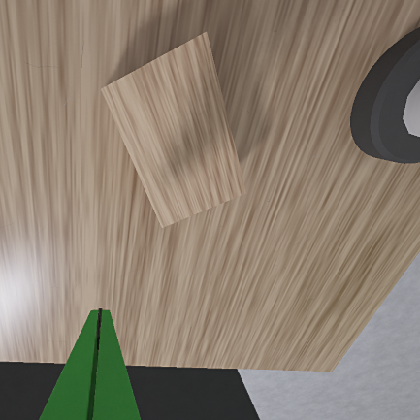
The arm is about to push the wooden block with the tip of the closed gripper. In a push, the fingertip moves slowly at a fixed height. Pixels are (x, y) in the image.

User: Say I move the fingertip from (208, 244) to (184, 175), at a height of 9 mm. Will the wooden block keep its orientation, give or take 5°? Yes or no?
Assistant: Yes
